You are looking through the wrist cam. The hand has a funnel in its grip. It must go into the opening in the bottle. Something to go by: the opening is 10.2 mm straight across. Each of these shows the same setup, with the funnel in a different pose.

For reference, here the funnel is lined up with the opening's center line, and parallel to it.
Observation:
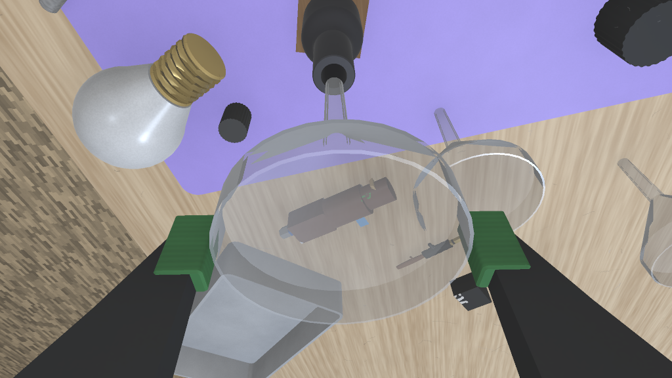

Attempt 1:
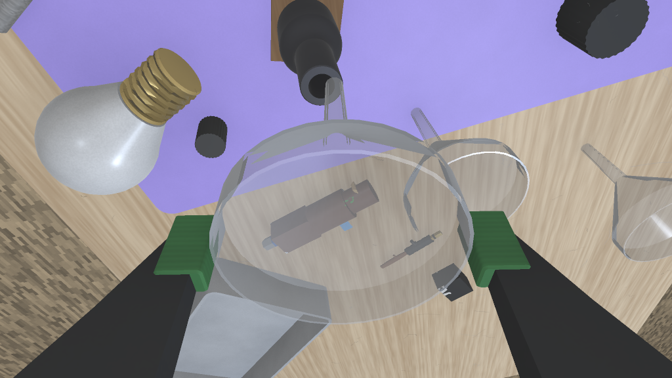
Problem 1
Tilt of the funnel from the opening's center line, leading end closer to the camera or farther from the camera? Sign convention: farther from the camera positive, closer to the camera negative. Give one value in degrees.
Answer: +2

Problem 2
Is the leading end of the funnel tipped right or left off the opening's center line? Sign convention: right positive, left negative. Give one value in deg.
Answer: +7
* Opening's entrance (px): [321, 86]
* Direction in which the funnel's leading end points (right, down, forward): [-0.01, -0.66, 0.75]

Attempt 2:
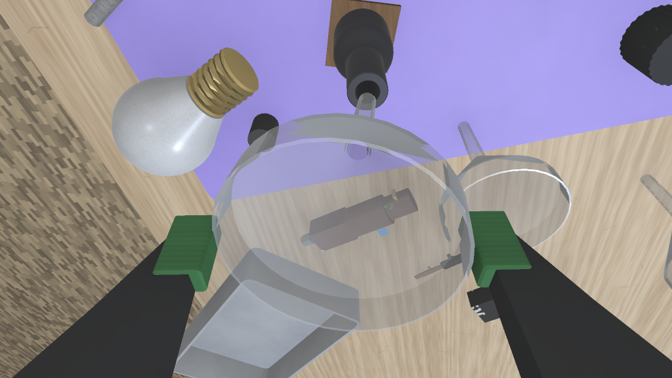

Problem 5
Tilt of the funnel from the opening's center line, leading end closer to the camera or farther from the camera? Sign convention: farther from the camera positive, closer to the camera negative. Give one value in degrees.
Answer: +5

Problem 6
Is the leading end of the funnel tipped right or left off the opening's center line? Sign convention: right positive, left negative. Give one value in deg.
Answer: +7
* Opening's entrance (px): [367, 92]
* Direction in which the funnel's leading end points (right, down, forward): [0.15, -0.59, 0.80]

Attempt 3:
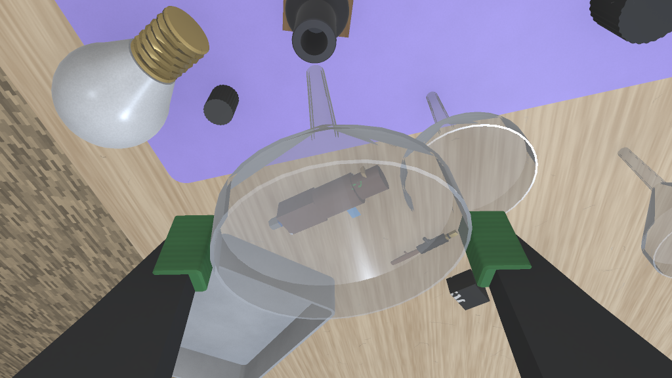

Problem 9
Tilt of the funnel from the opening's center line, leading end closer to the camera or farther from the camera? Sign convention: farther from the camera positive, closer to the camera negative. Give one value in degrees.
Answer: -5

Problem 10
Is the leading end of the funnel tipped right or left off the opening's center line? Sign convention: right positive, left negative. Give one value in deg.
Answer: -7
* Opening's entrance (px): [314, 41]
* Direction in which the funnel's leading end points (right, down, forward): [-0.10, -0.71, 0.70]

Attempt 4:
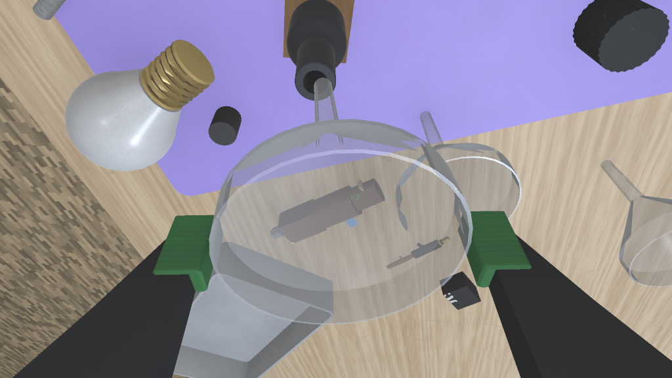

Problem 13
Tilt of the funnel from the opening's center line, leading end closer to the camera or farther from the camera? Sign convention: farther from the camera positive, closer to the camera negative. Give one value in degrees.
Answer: 0

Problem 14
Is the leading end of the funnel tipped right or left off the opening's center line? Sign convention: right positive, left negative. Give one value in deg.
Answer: -3
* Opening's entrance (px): [315, 82]
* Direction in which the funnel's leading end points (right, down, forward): [-0.07, -0.65, 0.75]

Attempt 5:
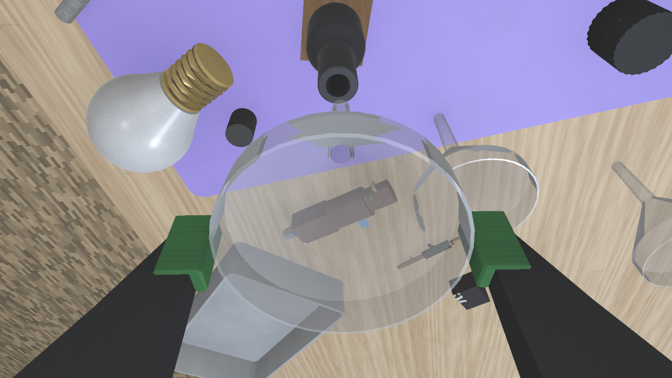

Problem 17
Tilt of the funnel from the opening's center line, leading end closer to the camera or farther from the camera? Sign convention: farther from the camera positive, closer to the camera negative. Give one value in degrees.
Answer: +7

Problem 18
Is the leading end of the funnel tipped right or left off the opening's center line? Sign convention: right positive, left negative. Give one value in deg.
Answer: +1
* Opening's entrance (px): [338, 85]
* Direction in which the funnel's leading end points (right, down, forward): [0.02, -0.56, 0.83]
